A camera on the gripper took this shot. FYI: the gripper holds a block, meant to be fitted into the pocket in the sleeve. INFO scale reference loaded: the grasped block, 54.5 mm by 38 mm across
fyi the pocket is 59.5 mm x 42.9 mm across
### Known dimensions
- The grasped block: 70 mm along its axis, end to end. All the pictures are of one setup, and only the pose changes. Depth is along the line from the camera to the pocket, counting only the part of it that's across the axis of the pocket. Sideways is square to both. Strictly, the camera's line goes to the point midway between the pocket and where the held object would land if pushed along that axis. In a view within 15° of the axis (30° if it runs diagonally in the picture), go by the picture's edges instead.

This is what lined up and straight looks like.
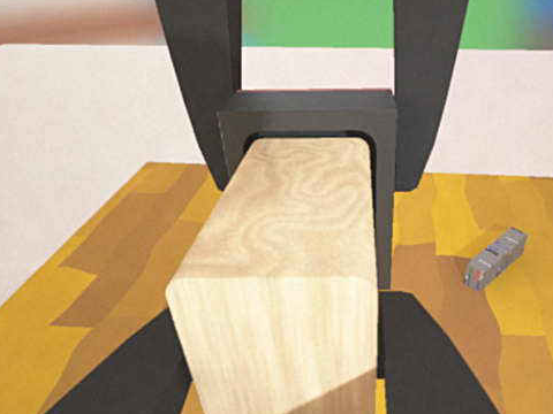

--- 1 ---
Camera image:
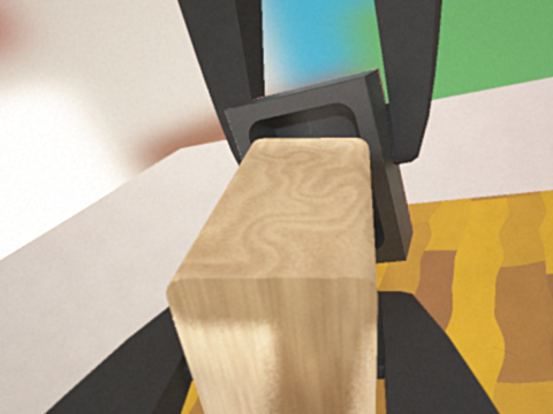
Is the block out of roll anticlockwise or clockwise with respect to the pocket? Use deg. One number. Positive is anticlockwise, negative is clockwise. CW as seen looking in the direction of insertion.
-14.1
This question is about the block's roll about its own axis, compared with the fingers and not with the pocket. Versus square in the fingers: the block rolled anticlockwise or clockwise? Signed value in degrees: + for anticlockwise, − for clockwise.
0.0
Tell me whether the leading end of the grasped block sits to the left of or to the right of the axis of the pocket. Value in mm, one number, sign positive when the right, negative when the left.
4.3
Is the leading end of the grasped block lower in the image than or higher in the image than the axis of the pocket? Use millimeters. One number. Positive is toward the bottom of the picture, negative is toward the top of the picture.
2.3
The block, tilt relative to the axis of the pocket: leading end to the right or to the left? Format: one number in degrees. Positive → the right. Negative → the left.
-12.8
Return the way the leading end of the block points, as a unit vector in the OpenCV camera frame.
[0.00, -0.53, 0.85]
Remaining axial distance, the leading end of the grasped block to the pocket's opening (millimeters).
17.8 mm

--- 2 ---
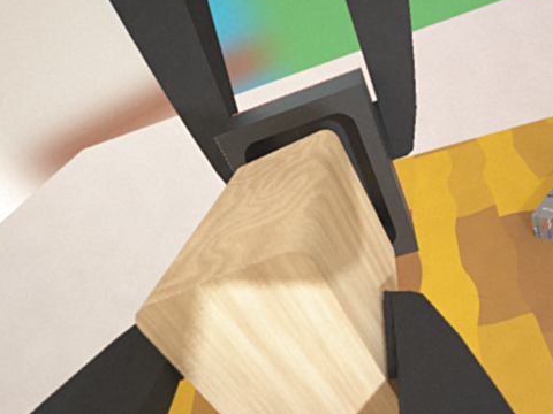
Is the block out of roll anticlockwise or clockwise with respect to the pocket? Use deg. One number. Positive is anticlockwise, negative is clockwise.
5.0
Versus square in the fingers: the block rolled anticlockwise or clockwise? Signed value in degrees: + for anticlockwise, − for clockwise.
24.1
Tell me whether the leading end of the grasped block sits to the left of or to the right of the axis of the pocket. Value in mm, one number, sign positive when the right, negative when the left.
-1.3
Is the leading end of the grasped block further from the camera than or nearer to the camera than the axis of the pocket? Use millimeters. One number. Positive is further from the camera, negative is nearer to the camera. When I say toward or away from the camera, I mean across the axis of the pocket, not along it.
-0.7
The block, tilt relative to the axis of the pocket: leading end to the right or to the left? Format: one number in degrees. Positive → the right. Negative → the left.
1.4
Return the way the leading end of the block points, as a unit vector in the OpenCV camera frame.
[0.02, -0.50, 0.87]
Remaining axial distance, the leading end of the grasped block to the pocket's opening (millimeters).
15.2 mm

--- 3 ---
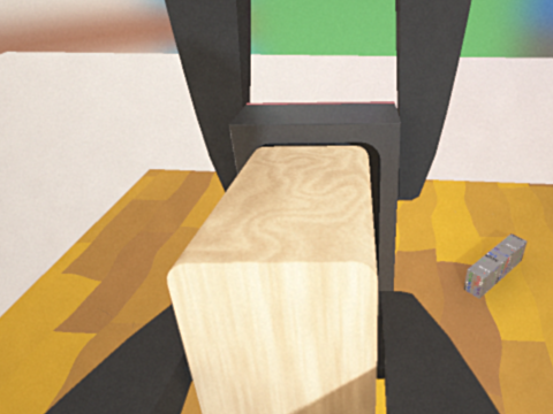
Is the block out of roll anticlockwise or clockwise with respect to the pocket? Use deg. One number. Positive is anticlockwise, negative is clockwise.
0.0
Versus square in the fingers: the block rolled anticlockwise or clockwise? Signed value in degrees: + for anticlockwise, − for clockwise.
0.0
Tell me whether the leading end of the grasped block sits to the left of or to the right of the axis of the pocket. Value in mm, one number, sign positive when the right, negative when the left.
-2.2
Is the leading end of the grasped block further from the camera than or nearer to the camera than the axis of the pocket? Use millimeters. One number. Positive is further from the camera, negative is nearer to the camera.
-1.8
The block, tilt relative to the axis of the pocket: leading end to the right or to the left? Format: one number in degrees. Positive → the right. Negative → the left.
0.5
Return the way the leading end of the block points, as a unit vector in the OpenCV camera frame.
[0.00, -0.46, 0.89]
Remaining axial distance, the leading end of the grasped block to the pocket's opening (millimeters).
4.3 mm

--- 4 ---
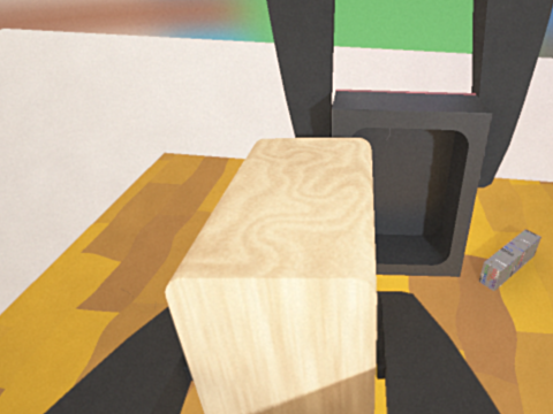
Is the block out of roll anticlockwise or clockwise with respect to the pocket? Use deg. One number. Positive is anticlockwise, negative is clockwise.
2.2
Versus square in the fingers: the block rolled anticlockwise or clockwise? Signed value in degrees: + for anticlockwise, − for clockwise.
0.0
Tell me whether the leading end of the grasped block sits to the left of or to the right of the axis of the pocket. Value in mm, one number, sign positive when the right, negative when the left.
-32.0
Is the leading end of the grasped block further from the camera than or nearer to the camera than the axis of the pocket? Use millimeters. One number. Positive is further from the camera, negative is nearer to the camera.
-5.2
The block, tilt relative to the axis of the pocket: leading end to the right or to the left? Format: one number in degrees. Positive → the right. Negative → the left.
0.5
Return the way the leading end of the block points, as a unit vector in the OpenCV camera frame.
[0.01, -0.53, 0.85]
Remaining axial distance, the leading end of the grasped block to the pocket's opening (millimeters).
16.0 mm

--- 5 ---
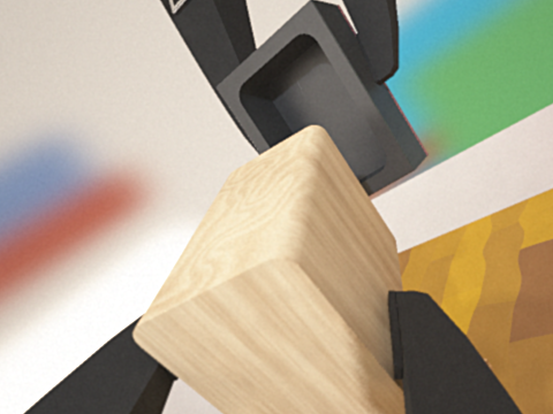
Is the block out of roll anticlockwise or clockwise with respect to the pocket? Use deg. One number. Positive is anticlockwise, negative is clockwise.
-5.7
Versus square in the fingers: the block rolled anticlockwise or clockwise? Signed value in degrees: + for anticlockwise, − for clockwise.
29.7
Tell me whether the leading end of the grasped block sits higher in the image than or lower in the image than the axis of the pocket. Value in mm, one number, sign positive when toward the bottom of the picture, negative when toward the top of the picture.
28.5
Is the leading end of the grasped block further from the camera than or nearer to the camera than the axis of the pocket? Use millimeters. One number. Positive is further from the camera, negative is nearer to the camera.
-0.4
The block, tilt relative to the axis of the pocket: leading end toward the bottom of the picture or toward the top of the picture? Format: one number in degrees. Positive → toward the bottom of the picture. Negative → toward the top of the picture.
-17.5
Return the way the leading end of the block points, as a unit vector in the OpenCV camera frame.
[0.00, -0.53, 0.85]
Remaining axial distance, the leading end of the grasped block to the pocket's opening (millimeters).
29.6 mm
